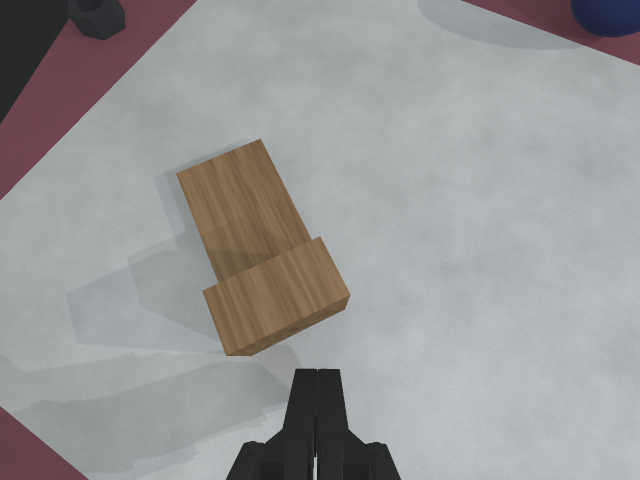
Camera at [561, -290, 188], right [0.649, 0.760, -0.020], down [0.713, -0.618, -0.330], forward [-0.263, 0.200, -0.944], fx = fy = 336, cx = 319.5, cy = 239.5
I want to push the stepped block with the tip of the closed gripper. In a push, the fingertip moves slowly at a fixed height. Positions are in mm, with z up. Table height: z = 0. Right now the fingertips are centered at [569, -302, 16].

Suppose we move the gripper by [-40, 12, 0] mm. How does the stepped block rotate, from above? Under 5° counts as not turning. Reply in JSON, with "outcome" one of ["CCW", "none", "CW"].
{"outcome": "none"}
